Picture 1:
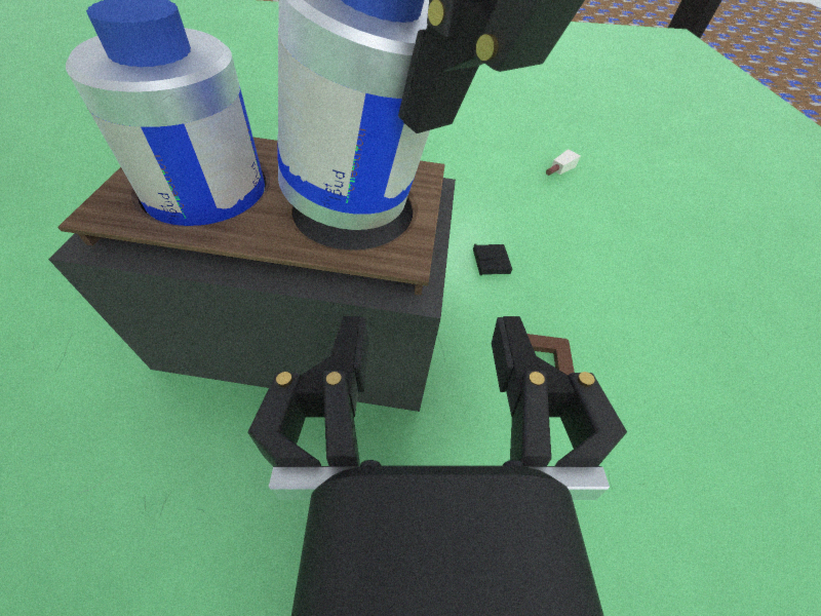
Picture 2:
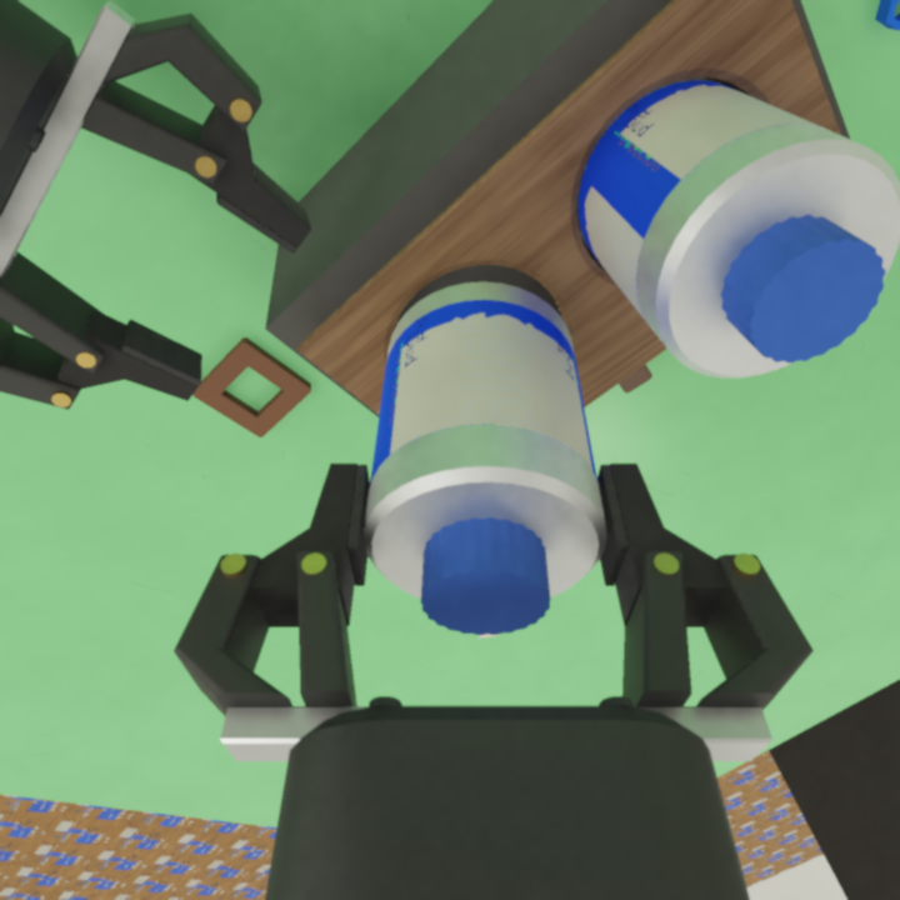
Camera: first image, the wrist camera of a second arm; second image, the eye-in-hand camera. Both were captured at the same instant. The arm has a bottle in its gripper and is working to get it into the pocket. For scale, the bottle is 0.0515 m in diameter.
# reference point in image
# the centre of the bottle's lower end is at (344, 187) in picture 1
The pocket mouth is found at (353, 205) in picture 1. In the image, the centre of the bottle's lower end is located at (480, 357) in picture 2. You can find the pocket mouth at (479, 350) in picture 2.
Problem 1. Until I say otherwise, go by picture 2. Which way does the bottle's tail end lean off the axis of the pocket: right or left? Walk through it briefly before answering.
Leading end at (480, 357)
50 mm back along its center line: (483, 496)
If it were straight, that would be at (520, 476)
The difference has a component of 42.5 px left
At about 4.45 px/mm, that's 42.5 / 4.45 = 9.6 mm
Its tail end leans asin(9.6 / 50) = 11° that way, so its leading end points right
Answer: left
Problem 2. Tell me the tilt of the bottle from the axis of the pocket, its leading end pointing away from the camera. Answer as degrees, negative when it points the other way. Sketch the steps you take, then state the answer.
If it were straight, the bottle would be seen about 34° from end-on
It's seen about 39° from end-on
Its tail end leans 39 - 34 = 5° farther from the camera, so its leading end points closer to the camera
Answer: -5
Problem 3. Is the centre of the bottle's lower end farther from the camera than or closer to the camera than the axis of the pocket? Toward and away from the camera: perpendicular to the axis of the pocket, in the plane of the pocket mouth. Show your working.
Picture 2: leading end at (480, 357), pocket at (479, 350)
Picture 1: leading end at (344, 187), pocket at (353, 205)
Let g be the gap along the axis, d the offset away from picture 2's camera, and s the offset to the right in picture 2
s ≈ -0.4 mm
In picture 2 it looks 2.0 mm out along the axis: 0.54 g + 0.84 d = 2.0
In picture 1 it looks 7.2 mm out along the axis: 0.79 g + 0.49 d + 0.37 s = 7.2
Solving: g = 13.0 mm, d = -6.0 mm
Answer: closer
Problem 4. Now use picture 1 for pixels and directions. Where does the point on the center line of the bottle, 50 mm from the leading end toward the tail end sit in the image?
(366, 58)
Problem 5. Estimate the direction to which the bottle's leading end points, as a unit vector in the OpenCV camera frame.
[-0.27, 0.56, 0.79]
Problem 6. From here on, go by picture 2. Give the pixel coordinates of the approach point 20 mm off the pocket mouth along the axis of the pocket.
(491, 387)
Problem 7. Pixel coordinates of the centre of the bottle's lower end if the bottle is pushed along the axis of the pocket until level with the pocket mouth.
(472, 334)
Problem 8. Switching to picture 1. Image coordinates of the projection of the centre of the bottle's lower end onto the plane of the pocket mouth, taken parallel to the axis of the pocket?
(346, 213)
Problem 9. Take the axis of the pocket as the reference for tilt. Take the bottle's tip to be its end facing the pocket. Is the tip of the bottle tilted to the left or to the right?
The tip is tilted to the left.
